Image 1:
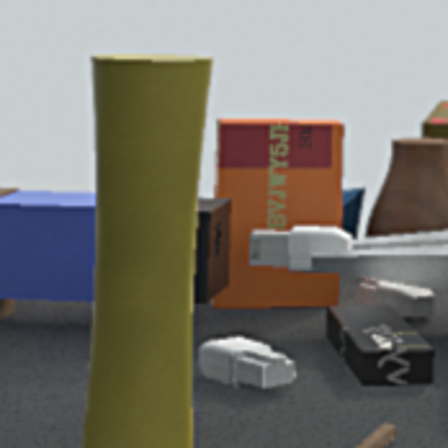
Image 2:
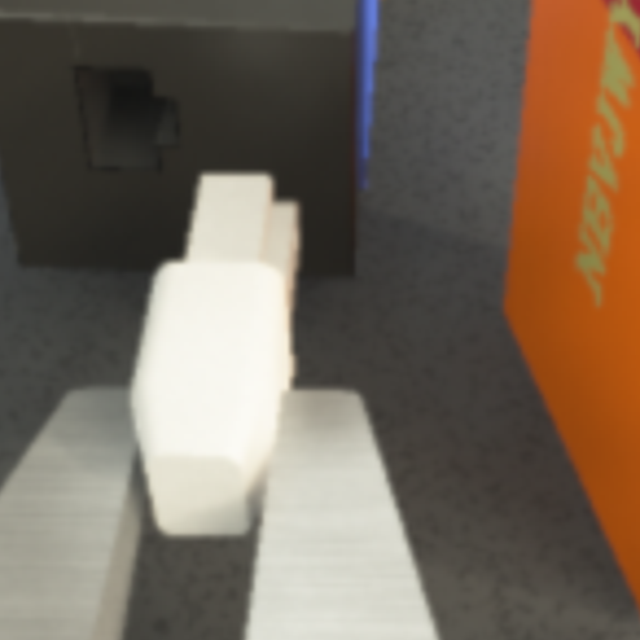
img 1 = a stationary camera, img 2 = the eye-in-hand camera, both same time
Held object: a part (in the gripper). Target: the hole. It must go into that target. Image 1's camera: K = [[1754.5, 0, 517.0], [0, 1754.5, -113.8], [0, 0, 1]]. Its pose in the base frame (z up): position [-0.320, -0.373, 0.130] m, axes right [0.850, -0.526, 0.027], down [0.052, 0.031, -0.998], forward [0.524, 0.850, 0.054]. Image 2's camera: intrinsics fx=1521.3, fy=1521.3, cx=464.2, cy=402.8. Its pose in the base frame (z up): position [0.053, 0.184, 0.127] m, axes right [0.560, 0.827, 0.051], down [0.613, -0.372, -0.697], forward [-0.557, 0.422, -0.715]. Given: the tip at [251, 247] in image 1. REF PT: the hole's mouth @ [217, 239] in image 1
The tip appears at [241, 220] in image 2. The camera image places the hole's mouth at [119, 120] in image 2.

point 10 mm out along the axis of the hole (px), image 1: [244, 240]
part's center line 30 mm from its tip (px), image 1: [331, 250]
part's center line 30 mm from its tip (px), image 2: [207, 438]
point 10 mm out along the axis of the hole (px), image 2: [103, 180]
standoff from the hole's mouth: 10.0 mm
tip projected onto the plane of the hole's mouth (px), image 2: [251, 160]
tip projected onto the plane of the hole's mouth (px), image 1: [224, 246]

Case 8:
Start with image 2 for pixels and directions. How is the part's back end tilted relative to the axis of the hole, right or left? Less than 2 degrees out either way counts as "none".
none
